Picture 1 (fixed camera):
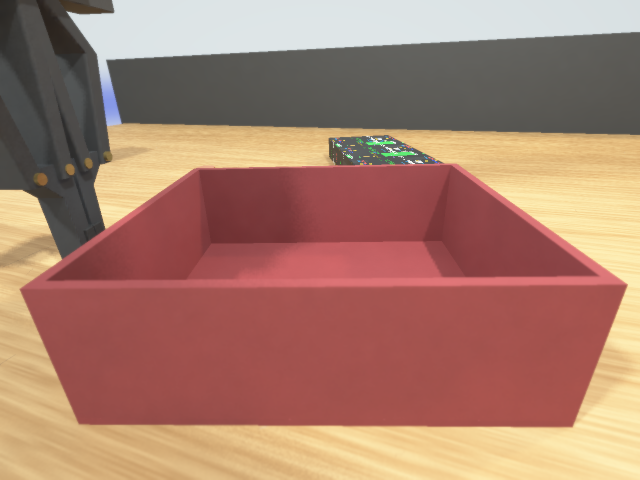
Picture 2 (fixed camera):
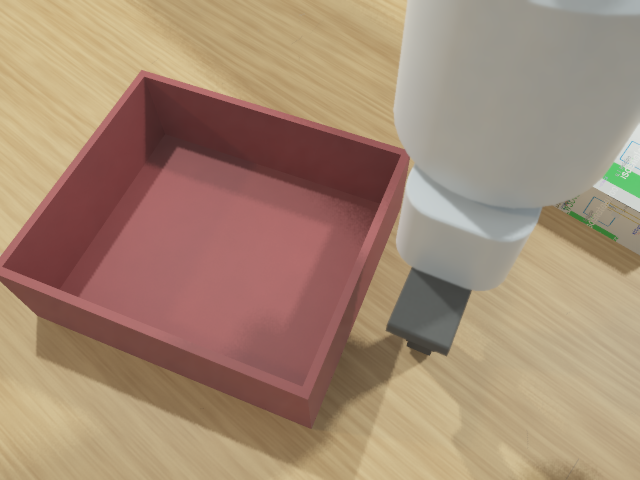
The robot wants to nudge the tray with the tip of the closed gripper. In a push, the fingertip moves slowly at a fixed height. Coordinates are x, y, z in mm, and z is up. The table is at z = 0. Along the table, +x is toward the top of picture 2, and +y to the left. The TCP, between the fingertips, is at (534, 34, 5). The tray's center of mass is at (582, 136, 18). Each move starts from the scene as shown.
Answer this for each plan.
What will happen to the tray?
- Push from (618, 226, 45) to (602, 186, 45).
It slides along with almost no turn.
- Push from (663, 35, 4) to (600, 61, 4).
It slides, and turns clockwise by about 15° (seen from above).
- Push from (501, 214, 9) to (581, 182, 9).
It slides, and turns clockwise by about 20° (seen from above).
